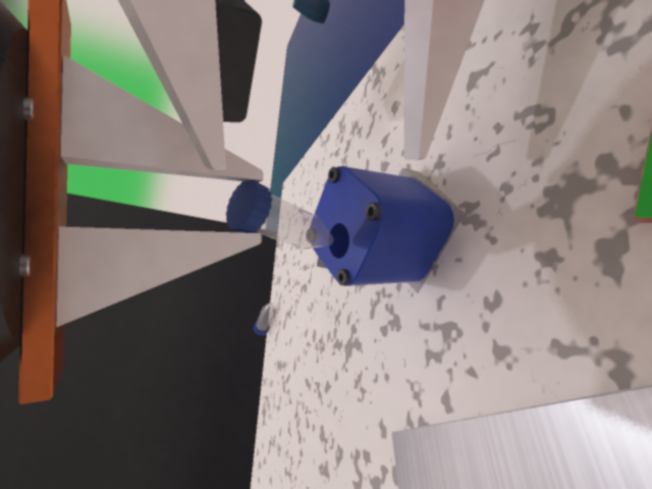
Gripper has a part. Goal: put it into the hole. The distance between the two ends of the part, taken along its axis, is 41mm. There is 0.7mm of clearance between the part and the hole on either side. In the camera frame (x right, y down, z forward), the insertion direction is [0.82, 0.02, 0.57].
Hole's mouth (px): [338, 240]
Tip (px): [330, 240]
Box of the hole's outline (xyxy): [328, 223, 349, 258]
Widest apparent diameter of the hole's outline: 35 px
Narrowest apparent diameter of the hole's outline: 21 px
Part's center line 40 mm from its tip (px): [244, 205]
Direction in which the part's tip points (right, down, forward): [0.67, 0.28, 0.69]
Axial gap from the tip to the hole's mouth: 8 mm
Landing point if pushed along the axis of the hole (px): [346, 241]
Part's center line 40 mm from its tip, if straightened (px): [229, 238]
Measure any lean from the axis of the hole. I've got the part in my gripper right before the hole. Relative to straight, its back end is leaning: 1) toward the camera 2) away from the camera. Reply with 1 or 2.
1
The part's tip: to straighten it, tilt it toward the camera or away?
Toward, by 10.5°.
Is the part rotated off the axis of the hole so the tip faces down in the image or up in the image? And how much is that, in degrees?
Down, 15.2°
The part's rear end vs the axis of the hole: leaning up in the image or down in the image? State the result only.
Up
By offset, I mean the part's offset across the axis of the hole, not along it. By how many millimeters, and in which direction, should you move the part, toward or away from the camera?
5 mm away from the camera
